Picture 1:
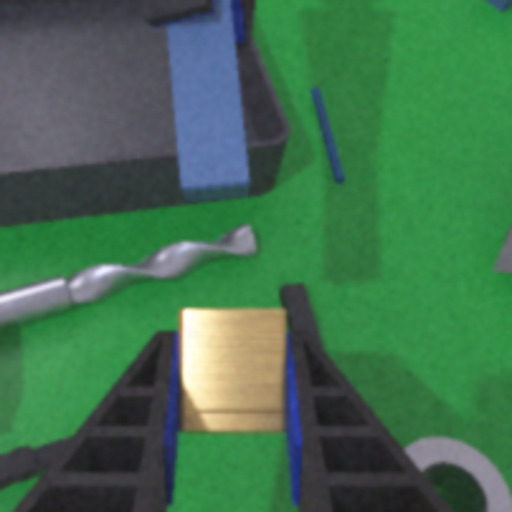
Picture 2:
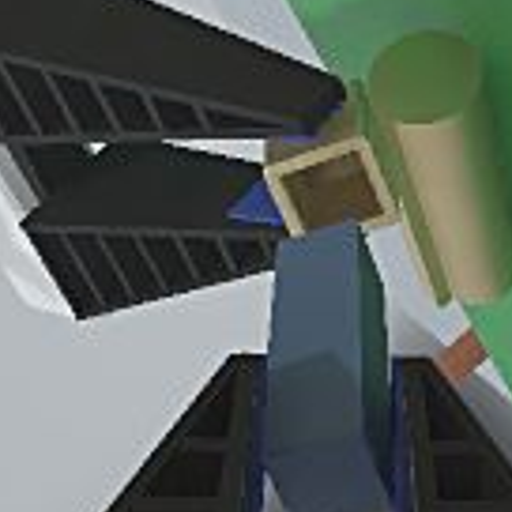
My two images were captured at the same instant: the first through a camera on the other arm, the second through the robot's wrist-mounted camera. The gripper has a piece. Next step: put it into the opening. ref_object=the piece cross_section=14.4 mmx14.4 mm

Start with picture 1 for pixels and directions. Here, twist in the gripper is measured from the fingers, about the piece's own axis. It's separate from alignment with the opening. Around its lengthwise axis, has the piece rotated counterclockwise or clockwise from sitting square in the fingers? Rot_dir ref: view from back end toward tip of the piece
Counterclockwise
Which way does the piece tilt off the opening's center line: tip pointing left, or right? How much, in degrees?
Right, 6°
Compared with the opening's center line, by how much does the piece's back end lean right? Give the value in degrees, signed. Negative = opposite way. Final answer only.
-6
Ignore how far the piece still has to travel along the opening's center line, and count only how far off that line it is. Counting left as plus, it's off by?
4 mm
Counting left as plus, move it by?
-4 mm
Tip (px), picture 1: (216, 193)
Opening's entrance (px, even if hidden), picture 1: (232, 311)
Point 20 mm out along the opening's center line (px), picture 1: (232, 219)
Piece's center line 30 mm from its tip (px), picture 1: (204, 65)
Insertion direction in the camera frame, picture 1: [0.00, 0.98, -0.21]
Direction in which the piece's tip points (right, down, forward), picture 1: [0.10, 0.97, -0.20]
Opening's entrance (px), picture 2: (333, 196)
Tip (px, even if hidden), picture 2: (331, 262)
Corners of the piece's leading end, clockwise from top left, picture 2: (282, 242), (354, 219), (379, 281), (308, 302)
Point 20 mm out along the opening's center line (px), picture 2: (337, 257)
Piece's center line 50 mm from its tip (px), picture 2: (329, 454)
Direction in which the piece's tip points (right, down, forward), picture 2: [0.01, -0.42, 0.91]
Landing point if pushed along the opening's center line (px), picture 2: (326, 182)
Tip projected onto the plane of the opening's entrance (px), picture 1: (216, 311)
